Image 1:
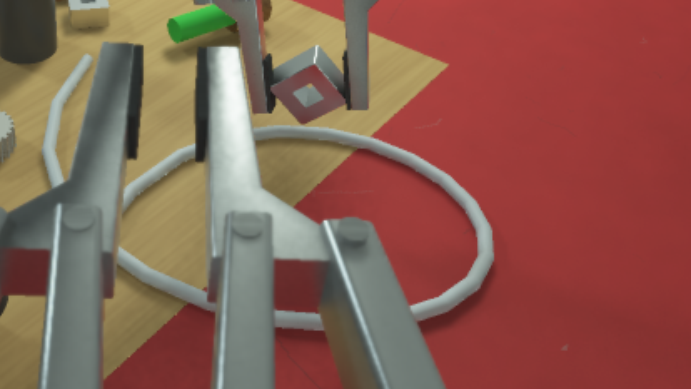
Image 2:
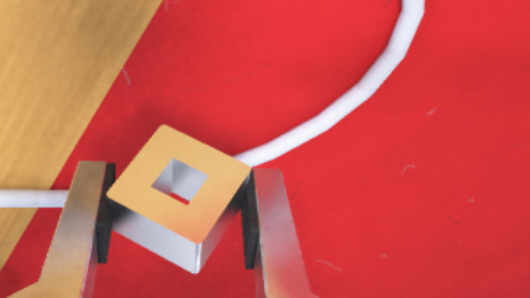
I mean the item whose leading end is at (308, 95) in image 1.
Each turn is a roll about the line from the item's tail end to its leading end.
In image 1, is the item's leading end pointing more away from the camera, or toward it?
Toward

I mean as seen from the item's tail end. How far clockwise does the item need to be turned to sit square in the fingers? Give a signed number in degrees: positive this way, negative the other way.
-29.0

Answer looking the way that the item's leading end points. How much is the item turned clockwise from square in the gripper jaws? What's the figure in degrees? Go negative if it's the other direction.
29.0

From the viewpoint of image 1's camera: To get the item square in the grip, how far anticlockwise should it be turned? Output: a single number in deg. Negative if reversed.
-29.0
